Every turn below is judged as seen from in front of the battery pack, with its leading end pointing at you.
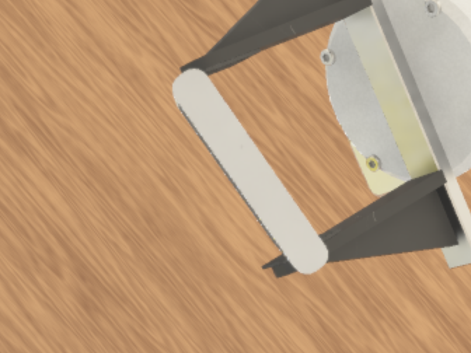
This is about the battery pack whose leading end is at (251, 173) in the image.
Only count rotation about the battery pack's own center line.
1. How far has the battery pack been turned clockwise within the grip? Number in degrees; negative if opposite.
-11
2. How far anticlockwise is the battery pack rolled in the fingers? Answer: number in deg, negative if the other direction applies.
11
